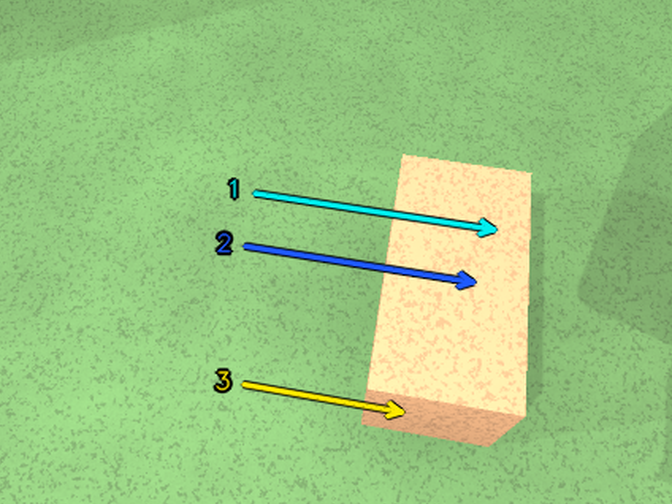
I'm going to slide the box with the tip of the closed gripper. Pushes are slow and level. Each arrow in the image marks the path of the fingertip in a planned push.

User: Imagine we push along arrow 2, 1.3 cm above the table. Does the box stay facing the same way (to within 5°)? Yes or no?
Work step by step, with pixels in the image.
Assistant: The push goes from [245, 246] to [472, 282].
In the image, it goes mostly right.
The center of mass is at [445, 299]. Projected to the push's height, it's at [442, 306].
The push's line passes above the center of mass.
Pushing right, above the center of mass, turns it clockwise.
Answer: No
